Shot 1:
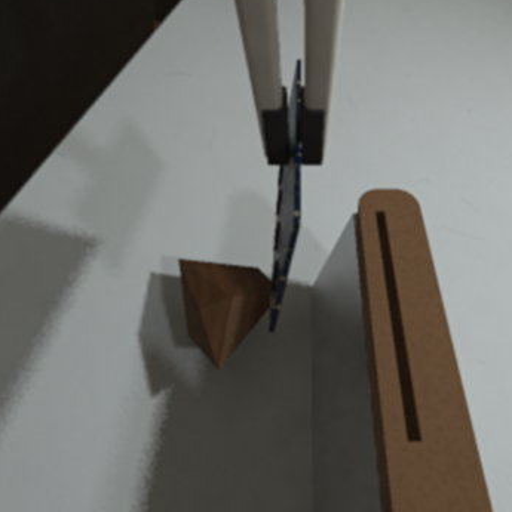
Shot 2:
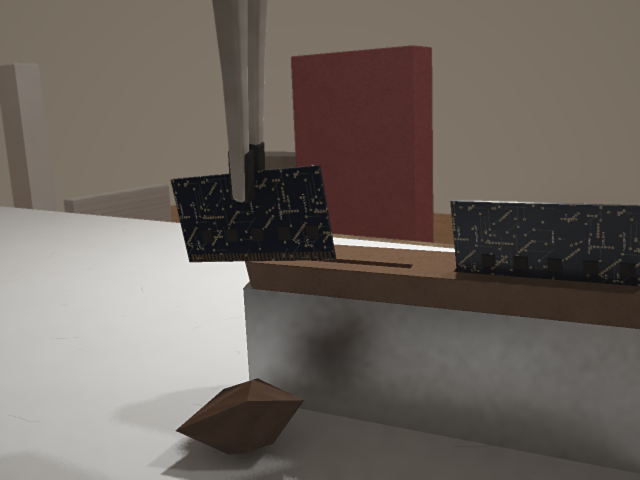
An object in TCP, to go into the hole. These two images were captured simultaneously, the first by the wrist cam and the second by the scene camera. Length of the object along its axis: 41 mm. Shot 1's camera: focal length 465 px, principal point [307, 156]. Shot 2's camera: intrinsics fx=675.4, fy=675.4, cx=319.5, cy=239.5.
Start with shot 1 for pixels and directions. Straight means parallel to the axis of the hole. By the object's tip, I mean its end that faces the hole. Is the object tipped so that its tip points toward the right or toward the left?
Its tip points toward the left.
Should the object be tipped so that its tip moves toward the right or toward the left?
Its tip should move toward the right.
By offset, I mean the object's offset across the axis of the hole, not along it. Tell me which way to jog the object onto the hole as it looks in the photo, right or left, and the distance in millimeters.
Right, 40 millimeters
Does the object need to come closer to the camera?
Yes.
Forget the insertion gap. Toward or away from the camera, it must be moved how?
Toward the camera
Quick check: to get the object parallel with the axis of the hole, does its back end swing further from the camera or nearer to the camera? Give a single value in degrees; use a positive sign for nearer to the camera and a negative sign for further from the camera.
6
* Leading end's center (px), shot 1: [277, 224]
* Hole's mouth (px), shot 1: [393, 303]
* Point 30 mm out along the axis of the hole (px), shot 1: [407, 248]
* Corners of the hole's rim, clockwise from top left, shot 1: [374, 210], [384, 210], [421, 441], [407, 441]
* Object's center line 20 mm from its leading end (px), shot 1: [286, 178]
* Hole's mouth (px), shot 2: [334, 260]
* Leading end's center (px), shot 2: [258, 260]
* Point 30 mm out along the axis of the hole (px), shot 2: [324, 206]
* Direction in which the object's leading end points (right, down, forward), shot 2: [0.17, 0.95, 0.25]
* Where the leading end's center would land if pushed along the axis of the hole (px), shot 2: [267, 298]
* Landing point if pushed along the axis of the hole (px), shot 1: [279, 259]
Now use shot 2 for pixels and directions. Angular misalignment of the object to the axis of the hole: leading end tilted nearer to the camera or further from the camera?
Nearer
